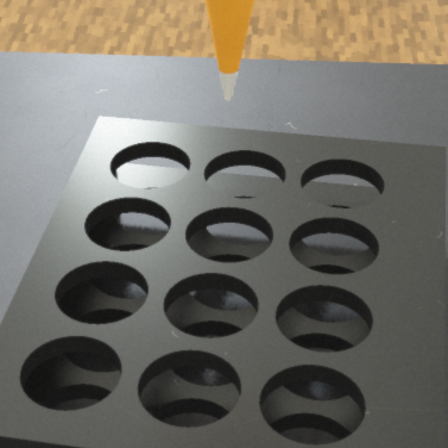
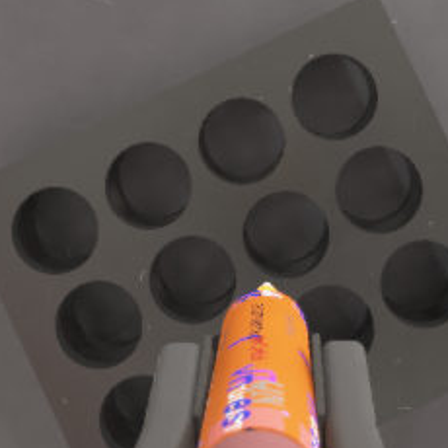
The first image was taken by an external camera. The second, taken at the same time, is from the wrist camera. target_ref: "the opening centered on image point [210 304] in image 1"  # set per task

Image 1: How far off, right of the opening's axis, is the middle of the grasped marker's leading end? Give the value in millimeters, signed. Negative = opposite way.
3.9
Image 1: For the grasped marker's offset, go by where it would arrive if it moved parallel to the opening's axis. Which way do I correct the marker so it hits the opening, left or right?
left
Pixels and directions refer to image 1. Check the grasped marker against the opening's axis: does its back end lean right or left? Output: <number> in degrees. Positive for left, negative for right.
-1
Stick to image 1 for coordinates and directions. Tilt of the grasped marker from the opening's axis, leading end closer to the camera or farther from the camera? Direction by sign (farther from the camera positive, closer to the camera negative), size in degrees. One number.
1
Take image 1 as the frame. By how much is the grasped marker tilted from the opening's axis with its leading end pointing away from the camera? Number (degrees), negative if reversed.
1
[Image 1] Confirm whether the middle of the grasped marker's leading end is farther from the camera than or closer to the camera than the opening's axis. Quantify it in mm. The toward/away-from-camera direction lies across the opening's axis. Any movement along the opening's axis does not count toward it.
farther, 20.2 mm
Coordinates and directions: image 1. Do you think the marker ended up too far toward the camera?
No
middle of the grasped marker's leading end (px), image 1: (228, 98)
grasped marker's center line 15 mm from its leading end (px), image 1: (229, 35)
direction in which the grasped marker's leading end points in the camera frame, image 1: [0.01, 0.74, 0.68]
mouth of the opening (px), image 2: (192, 279)
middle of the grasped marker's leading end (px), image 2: (266, 286)
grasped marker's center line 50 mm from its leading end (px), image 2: (262, 377)
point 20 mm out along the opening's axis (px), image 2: (184, 301)
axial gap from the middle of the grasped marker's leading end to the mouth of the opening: 41.1 mm
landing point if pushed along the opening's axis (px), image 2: (268, 245)
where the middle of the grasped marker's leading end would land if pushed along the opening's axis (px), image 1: (227, 247)
